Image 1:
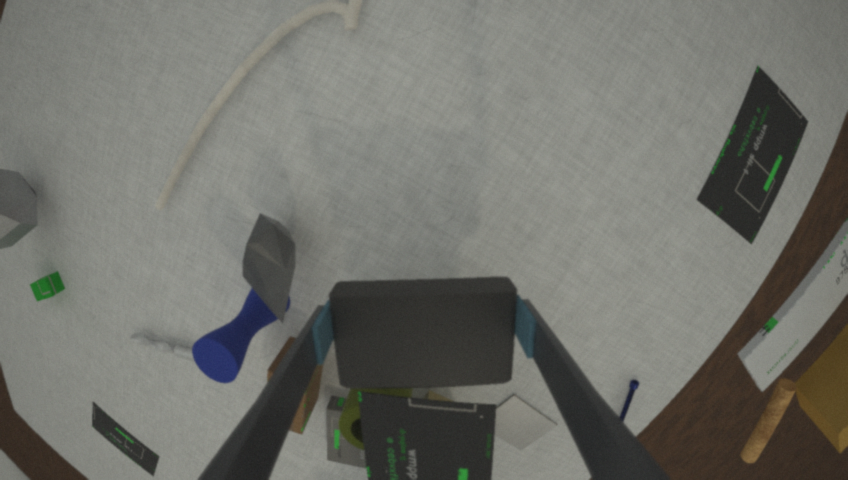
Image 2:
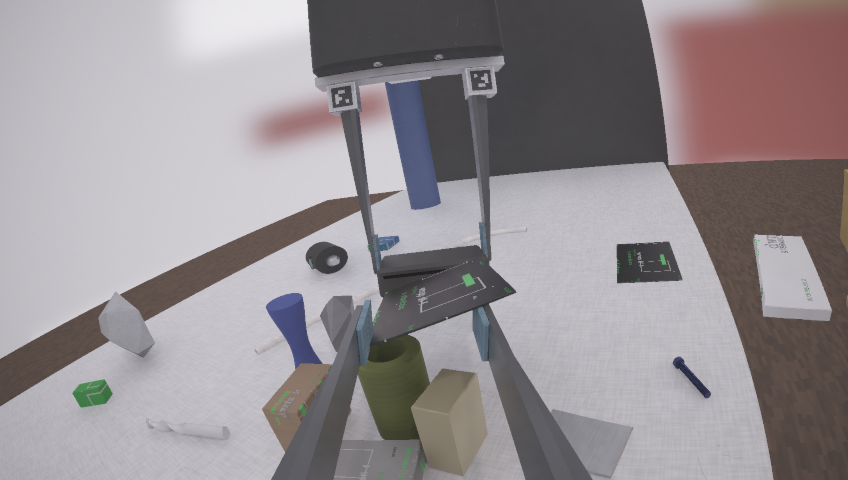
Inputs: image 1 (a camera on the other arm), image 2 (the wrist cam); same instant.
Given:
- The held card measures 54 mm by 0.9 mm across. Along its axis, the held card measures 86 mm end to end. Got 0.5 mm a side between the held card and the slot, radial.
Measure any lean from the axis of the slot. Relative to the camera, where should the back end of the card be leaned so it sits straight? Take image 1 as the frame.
Away from the camera
